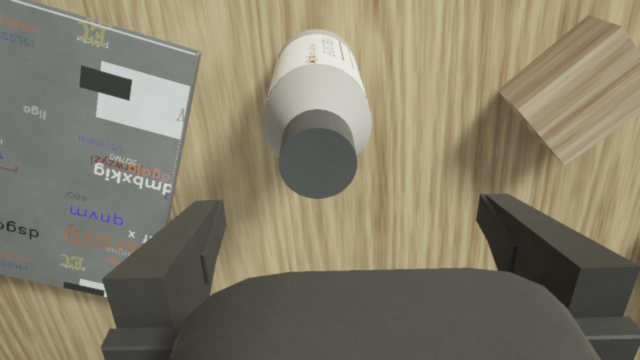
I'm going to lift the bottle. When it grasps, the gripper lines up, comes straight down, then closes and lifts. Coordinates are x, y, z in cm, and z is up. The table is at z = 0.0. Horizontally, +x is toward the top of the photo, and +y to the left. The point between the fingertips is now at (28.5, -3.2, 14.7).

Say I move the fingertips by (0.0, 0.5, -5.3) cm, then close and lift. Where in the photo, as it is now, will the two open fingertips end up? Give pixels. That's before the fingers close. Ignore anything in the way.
(232, 143) and (426, 139)

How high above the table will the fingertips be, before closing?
9.4 cm

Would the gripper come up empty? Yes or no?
No

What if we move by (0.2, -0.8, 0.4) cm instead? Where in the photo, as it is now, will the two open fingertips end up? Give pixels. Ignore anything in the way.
(249, 212) and (508, 206)

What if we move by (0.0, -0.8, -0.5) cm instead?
(253, 203) and (498, 198)

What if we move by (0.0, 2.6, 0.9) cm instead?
(133, 229) and (400, 223)

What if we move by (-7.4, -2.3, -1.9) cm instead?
(302, 337) and (491, 333)

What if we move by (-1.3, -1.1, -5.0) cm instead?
(273, 176) and (463, 172)

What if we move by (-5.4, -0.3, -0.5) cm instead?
(247, 327) and (458, 323)

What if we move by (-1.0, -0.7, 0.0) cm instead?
(248, 238) and (493, 233)
